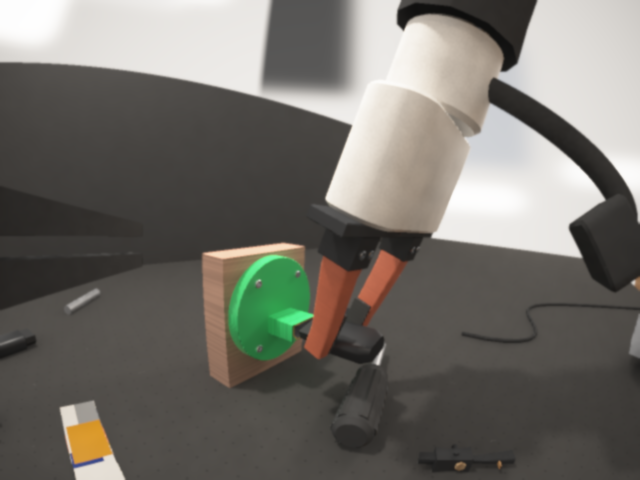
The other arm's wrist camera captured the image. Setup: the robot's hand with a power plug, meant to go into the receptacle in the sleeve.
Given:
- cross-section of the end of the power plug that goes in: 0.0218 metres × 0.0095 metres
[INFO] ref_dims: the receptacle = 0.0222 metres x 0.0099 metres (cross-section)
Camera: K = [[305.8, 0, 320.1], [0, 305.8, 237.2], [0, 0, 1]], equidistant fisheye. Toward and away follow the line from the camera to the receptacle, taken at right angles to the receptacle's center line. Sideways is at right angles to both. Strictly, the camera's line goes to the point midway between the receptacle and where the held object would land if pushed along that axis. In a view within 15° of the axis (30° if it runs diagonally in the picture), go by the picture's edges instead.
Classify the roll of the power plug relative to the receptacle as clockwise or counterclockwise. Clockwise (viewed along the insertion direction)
counterclockwise
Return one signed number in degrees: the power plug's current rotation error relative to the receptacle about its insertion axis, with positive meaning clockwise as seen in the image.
-16
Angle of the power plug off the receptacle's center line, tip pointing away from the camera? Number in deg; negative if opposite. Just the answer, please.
+4
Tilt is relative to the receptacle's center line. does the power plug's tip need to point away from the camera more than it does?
no
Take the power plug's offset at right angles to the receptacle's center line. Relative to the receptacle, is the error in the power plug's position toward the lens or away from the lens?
Toward the lens
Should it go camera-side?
No.
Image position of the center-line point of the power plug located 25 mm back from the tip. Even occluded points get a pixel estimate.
(340, 338)
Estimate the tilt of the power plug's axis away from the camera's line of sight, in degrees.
54
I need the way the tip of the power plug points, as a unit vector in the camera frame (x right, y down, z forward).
[-0.78, -0.08, 0.62]
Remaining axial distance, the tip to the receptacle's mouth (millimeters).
8 mm
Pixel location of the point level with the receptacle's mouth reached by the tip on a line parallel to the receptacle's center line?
(300, 324)
